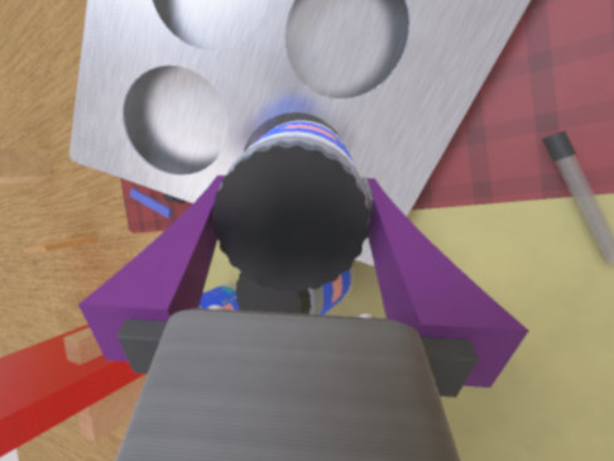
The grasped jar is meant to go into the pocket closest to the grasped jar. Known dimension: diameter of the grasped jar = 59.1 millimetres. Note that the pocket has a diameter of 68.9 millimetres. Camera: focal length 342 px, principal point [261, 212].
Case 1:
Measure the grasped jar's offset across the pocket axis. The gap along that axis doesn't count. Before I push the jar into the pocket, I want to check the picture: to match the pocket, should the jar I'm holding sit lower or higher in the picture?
lower
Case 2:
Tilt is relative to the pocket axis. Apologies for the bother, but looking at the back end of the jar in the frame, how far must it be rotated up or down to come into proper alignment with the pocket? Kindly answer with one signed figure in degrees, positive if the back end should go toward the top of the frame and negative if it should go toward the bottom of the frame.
-3°
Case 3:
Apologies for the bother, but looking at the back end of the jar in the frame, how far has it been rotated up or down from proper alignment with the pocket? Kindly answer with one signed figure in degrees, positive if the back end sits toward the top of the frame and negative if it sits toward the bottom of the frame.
+3°
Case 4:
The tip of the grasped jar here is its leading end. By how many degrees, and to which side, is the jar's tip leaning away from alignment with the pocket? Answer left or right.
4 degrees, right
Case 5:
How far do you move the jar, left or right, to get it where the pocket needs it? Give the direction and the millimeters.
3.1 mm left
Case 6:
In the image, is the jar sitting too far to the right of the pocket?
Yes
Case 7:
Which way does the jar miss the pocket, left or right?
right
